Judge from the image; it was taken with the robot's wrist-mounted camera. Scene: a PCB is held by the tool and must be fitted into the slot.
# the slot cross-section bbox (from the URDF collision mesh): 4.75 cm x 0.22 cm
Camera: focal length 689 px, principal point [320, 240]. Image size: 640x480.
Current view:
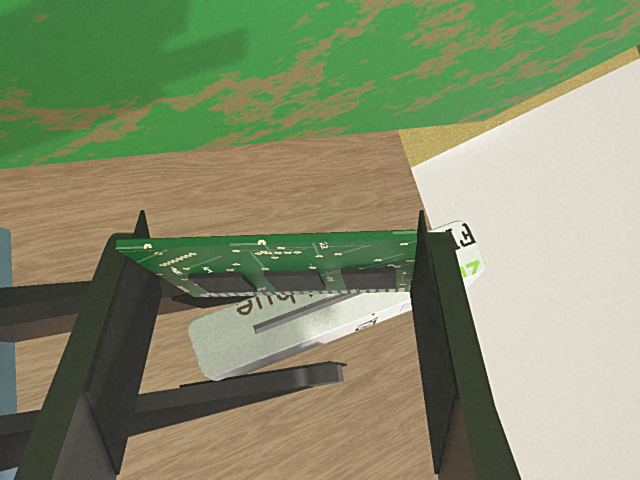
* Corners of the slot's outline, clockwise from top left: [252, 325], [431, 257], [435, 265], [255, 334]

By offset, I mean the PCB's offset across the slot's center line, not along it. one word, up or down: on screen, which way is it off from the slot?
down

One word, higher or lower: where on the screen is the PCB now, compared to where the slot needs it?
lower

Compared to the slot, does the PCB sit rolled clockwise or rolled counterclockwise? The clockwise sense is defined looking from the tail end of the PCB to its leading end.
Clockwise

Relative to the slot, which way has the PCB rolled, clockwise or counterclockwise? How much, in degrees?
Clockwise, 21°
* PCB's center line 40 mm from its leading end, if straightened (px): [295, 235]

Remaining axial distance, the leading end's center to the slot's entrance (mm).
Can't tell exactly from nearly end-on: probably 15 to 33 mm. A side view would help.
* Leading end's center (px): [301, 291]

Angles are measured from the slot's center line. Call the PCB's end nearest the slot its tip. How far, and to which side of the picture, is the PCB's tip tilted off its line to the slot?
6° to the right

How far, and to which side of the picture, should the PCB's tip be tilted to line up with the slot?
6° to the left
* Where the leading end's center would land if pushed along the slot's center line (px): [303, 309]

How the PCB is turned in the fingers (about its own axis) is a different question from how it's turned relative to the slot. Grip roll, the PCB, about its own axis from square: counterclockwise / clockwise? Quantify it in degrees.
0°
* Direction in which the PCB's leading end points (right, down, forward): [0.11, 0.25, 0.96]

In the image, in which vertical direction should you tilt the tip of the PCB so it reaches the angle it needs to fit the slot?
Down

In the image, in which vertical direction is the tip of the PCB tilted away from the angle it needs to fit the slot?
Up
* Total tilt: 7°
